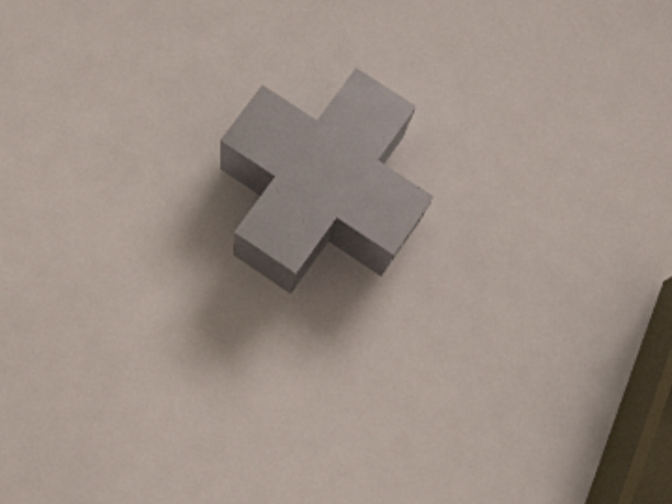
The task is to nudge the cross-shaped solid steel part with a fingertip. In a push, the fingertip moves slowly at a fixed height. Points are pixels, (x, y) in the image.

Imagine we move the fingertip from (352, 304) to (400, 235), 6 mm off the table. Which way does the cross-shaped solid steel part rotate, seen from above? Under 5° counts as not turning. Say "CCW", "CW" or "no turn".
CCW
